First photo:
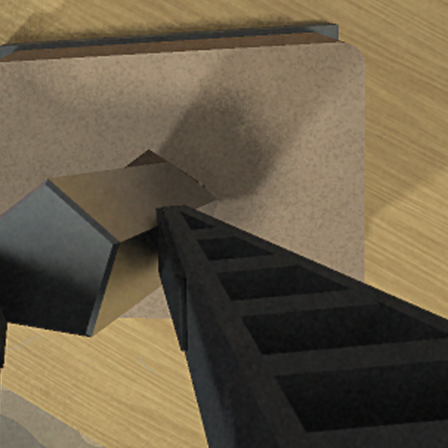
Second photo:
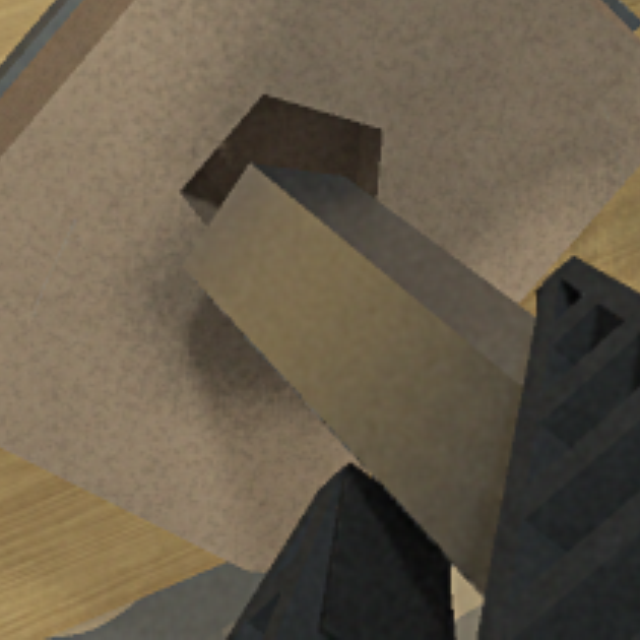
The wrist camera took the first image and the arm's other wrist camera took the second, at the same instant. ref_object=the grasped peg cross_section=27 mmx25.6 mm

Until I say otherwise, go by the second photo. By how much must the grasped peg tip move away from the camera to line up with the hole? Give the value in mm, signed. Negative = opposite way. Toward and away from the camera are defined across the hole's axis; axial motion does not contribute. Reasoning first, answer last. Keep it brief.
The second photo: leading end at (271, 241), hole at (291, 189)
The first photo: leading end at (171, 211), hole at (151, 203)
Let g be the gap along the axis, d the offset away from the second photo's camera, and s the offset to the right in the second photo
s ≈ -4.2 mm
In the second photo it looks 6.7 mm out along the axis: 0.49 g + 0.87 d + 0.02 s = 6.7
In the first photo it looks 1.8 mm out along the axis: 0.36 g - 0.77 d - 0.52 s = 1.8
Solving: g = 7.1 mm, d = 3.8 mm
=> -3.8
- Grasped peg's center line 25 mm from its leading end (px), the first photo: (141, 223)
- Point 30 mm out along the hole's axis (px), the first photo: (147, 247)
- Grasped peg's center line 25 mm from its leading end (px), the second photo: (356, 319)
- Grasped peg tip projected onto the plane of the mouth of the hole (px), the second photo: (267, 217)
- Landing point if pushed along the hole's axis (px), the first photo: (171, 202)
